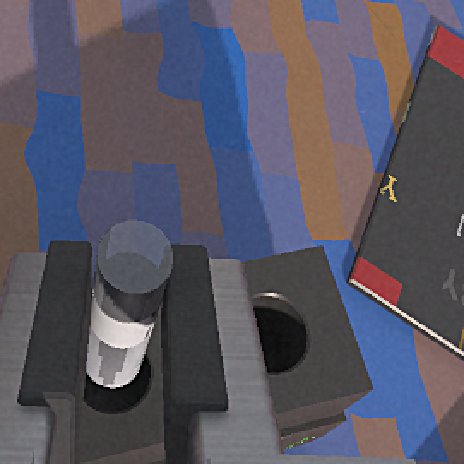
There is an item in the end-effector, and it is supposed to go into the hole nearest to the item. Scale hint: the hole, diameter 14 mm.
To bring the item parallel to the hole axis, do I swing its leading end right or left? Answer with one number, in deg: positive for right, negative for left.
-1

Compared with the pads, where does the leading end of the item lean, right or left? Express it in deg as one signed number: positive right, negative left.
-4

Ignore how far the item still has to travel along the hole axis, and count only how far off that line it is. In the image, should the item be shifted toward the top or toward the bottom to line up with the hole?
Toward the bottom

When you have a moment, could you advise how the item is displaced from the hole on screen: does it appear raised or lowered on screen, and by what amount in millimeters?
Raised, 0.9 mm

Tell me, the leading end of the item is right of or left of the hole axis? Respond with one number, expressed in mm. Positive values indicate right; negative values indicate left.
-0.5

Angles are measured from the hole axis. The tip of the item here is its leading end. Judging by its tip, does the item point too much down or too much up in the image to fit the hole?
down

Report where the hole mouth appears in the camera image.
(112, 369)

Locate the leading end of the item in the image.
(112, 358)

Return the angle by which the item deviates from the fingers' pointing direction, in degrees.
49°

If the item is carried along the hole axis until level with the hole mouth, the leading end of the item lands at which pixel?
(109, 364)

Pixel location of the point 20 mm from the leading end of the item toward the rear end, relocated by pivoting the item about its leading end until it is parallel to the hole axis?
(122, 327)
